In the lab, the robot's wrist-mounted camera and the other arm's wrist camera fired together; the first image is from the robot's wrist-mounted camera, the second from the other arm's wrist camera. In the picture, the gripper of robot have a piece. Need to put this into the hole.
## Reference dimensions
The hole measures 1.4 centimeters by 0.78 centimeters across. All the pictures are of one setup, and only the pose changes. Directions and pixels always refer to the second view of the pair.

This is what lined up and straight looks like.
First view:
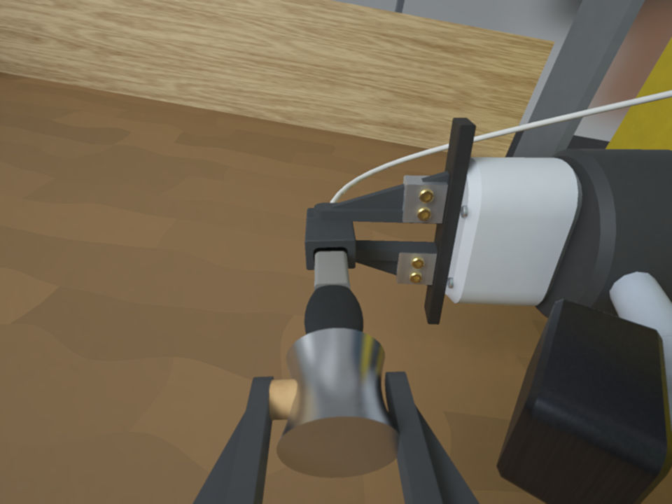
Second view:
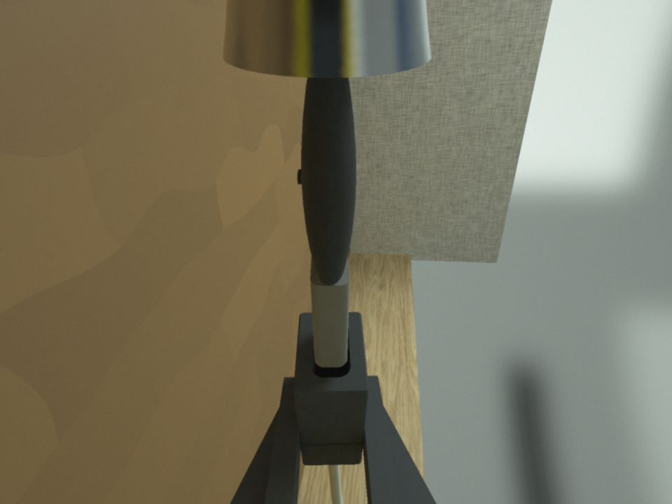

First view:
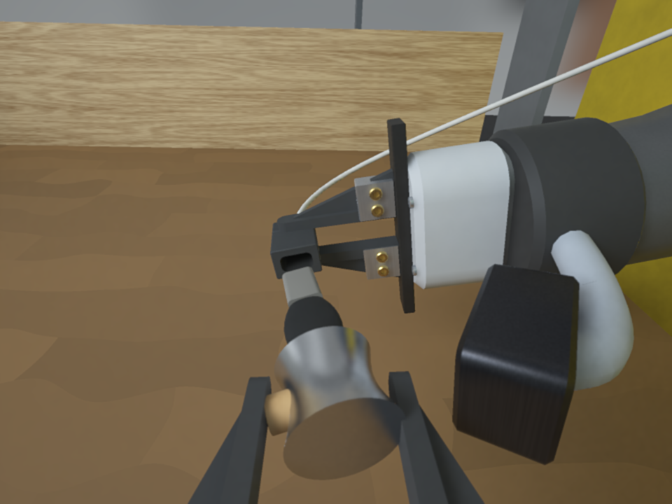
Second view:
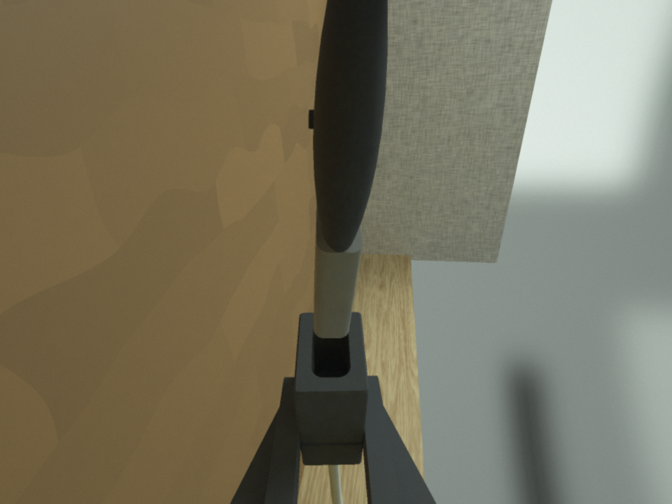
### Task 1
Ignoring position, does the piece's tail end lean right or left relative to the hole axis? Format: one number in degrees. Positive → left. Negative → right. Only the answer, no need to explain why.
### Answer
-3

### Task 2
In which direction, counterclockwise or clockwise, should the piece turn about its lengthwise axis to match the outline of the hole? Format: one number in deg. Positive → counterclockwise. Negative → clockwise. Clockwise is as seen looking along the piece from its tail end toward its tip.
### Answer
-1

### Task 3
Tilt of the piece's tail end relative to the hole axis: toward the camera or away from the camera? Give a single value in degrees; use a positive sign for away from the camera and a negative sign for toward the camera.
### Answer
-7

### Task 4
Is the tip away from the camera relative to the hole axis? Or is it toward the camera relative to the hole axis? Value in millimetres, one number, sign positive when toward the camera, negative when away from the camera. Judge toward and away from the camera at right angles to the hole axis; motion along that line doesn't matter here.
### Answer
0.3

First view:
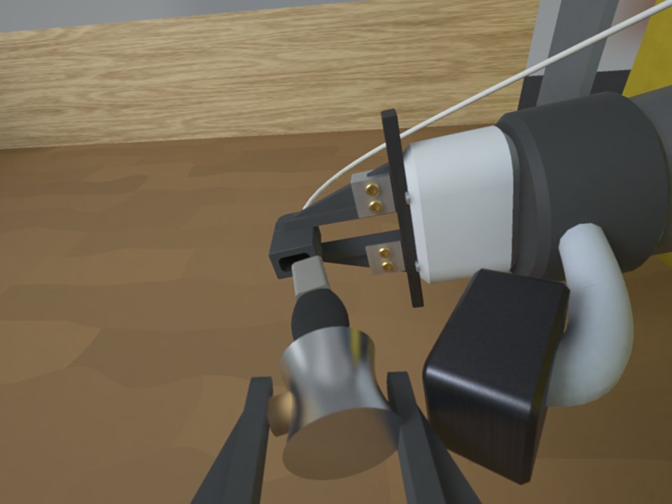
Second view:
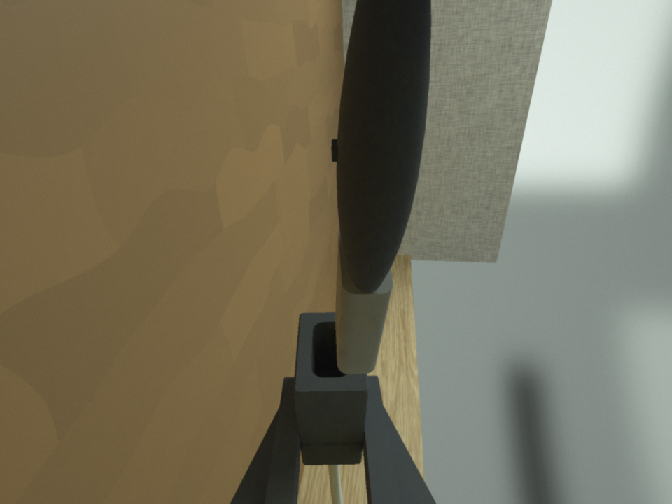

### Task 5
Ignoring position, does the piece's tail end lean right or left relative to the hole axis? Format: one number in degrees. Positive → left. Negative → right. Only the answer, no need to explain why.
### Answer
-1

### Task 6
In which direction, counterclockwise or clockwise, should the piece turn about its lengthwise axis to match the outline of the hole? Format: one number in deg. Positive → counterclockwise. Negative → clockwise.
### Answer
-1

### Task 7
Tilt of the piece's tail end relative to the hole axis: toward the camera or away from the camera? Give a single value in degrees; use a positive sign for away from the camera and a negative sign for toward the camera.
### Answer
-8

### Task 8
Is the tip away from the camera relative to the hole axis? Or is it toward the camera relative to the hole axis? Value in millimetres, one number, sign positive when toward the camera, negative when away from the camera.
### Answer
6.9
